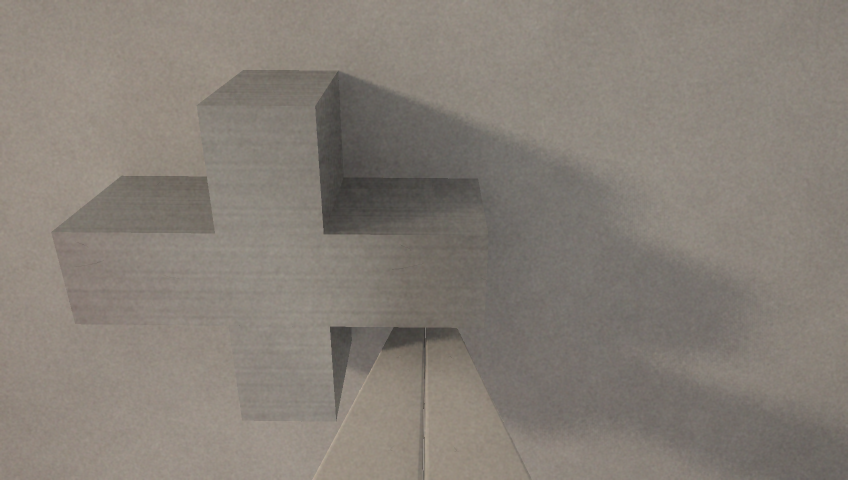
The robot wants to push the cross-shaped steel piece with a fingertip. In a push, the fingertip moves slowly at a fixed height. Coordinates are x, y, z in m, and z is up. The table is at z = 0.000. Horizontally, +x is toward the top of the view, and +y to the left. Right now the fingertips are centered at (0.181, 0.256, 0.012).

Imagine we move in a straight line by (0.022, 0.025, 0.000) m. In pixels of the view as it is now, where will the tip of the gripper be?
(313, 259)

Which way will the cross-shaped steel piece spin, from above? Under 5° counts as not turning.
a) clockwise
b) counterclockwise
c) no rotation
c

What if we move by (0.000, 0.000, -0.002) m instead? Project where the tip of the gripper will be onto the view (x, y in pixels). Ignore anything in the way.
(425, 338)
